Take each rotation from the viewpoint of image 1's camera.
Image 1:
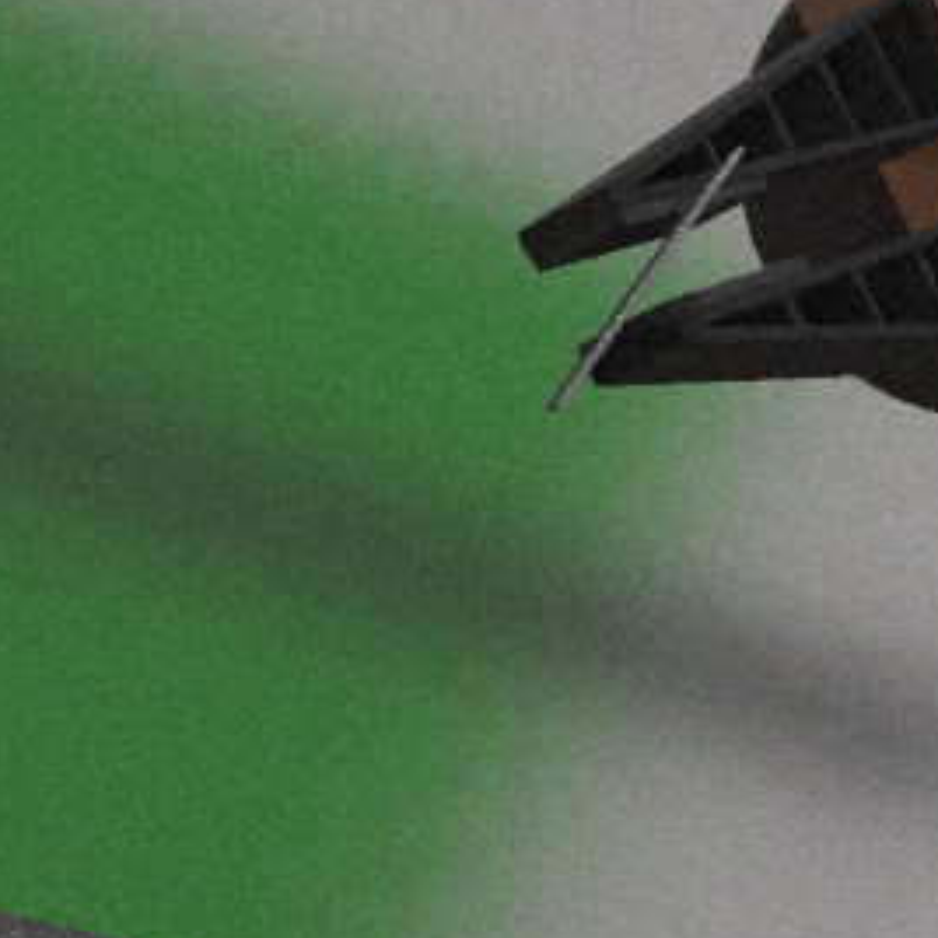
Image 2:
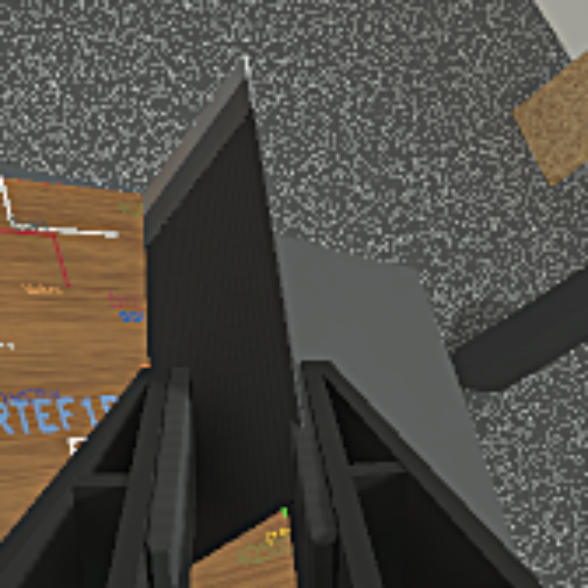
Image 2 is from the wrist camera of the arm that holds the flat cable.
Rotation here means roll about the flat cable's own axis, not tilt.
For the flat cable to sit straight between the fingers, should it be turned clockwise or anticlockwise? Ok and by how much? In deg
clockwise, 31.5°
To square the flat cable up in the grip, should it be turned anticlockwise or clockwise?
clockwise
